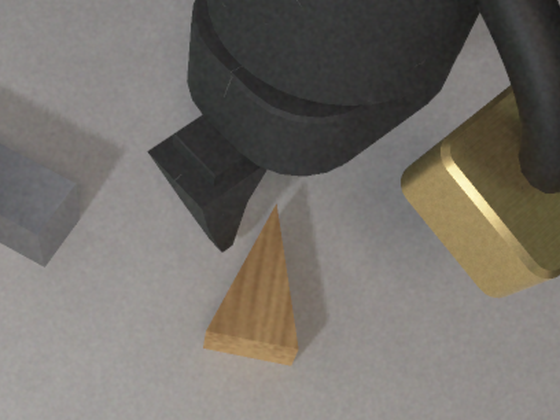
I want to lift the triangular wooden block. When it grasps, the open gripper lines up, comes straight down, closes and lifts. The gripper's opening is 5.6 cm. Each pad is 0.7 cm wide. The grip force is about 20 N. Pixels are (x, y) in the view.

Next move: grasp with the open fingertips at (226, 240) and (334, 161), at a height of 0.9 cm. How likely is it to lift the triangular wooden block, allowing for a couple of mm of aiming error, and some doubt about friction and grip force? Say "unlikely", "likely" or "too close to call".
unlikely
